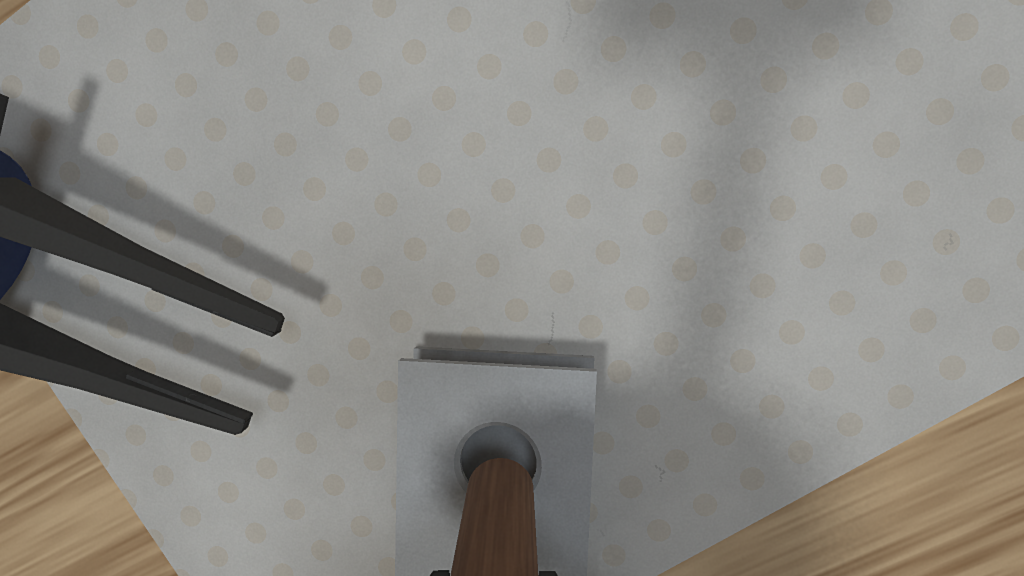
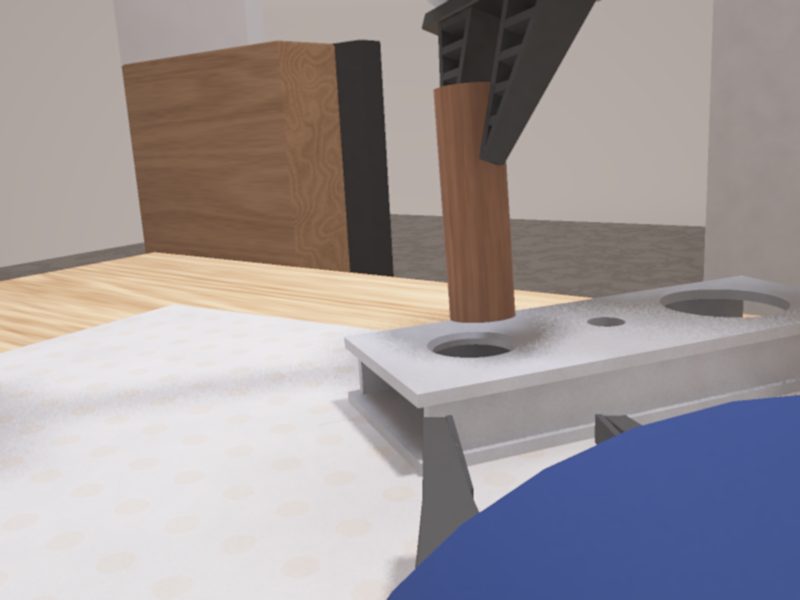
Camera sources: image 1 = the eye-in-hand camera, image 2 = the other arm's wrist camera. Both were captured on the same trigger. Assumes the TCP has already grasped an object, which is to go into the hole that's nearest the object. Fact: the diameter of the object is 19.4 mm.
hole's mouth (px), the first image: x=497, y=464
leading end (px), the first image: x=500, y=489
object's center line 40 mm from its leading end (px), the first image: x=495, y=569
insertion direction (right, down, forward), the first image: [0.09, -0.10, 0.99]
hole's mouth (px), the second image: x=472, y=344
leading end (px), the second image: x=482, y=316
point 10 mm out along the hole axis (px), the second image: x=471, y=310
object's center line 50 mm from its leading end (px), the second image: x=471, y=144
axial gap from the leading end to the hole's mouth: 7 mm
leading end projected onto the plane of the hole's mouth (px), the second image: x=483, y=340
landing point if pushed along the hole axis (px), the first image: x=503, y=479

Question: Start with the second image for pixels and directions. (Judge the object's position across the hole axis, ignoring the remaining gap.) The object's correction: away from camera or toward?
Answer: Toward the camera.

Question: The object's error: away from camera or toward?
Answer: Away from the camera.

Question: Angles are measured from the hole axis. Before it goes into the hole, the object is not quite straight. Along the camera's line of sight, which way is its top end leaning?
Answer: Away from the camera

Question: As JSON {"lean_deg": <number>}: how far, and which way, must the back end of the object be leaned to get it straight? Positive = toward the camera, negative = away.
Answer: {"lean_deg": 5}

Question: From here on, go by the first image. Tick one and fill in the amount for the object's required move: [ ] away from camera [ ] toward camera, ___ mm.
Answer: Toward camera, 4 mm

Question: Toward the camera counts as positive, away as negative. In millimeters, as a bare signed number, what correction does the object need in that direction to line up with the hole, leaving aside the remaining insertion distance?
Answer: 4
